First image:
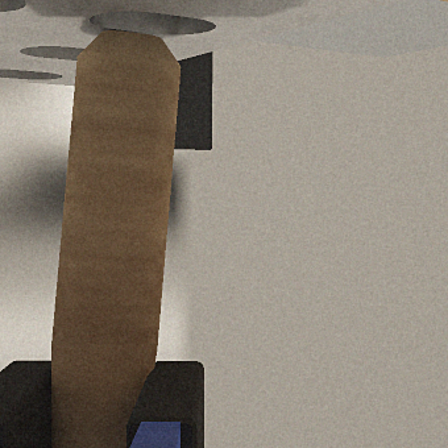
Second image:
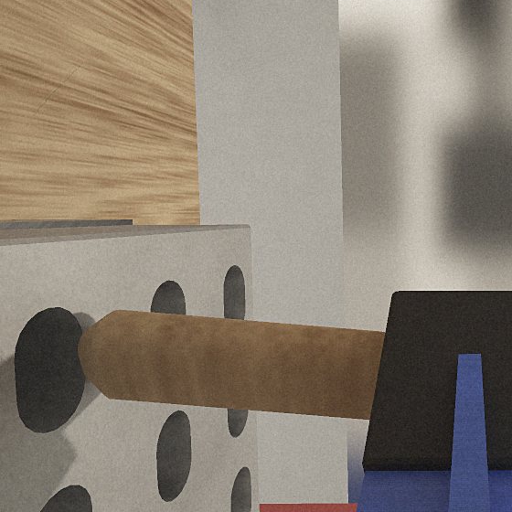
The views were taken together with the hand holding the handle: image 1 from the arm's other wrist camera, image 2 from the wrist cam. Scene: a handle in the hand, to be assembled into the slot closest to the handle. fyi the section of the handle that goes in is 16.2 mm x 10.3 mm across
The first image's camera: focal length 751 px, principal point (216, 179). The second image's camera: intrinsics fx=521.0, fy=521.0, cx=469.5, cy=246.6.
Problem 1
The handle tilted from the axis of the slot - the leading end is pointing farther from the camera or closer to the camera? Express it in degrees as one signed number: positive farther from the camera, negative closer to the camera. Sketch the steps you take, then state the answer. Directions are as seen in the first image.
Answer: If it were straight, the handle would be seen about 79° from end-on
It's seen about 77° from end-on
Its rear end leans 79 - 77 = 2° closer to the camera, so its leading end points farther from the camera
Final answer: 2

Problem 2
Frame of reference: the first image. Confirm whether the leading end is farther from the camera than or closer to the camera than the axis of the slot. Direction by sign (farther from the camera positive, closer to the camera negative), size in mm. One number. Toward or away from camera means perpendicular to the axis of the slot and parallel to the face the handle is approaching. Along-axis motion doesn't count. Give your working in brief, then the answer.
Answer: The first image: leading end at (131, 36), slot at (153, 23)
The second image: leading end at (93, 352), slot at (52, 369)
Let g be the gap along the axis, d the offset away from the first image's camera, and s the offset to the right in the first image
s ≈ -3.3 mm
In the first image it looks 2.1 mm out along the axis: 0.98 g + 0.2 d = 2.1
In the second image it looks -2.7 mm across the axis (down is positive): -0.69 d - 0.73 s = -2.7
Solving: g = 0.6 mm, d = 7.4 mm
Final answer: 7.4

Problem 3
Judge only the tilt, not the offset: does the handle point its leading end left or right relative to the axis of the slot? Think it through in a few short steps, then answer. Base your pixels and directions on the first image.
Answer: Leading end at (131, 36)
50 mm back along its center line: (104, 358)
If it were straight, that would be at (130, 356)
The difference has a component of 26.0 px left
At about 6.5 px/mm, that's 26.0 / 6.5 = 4.0 mm
Its rear end leans asin(4.0 / 50) = 5° that way, so its leading end points right
Final answer: right

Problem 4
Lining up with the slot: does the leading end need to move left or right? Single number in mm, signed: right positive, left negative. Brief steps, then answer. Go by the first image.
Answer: Leading end at (131, 36), slot at (153, 23)
Gap along the axis ≈ 0.6 mm
Pushed straight in, it lands at (131, 33)
Its miss has a component of 21.9 px left
Scale that way ≈ 6.62 px/mm
Offset = 21.9 / 6.62 = 3.3 mm
Final answer: 3.3

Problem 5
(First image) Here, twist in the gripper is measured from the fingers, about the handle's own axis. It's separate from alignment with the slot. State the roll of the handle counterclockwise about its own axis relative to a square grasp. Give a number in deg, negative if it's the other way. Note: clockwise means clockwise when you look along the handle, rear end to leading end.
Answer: -11

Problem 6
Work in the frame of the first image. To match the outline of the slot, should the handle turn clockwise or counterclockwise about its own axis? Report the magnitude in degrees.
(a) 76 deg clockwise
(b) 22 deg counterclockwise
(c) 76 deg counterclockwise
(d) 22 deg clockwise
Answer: d

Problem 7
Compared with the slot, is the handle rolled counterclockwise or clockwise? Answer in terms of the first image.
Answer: counterclockwise

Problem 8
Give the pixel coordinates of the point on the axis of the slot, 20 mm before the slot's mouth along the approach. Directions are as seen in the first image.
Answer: (153, 159)

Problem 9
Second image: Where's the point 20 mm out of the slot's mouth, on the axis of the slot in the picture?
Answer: (182, 368)

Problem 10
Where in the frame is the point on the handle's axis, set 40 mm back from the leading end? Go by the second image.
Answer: (328, 371)

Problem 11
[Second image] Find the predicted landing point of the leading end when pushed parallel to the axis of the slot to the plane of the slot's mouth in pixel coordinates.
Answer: (90, 352)

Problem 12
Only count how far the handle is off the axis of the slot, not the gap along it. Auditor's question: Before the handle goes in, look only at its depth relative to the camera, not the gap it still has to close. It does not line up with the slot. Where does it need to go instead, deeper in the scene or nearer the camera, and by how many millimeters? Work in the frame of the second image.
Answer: Nearer the camera, 7.7 mm

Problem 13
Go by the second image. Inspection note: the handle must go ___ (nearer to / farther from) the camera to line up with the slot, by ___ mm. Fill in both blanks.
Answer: Nearer to, 7.7 mm

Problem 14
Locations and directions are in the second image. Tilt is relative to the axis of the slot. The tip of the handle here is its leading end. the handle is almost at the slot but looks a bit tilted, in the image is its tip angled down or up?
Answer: its tip is angled up.

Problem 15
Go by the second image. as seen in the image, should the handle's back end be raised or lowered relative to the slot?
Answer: it should be raised.
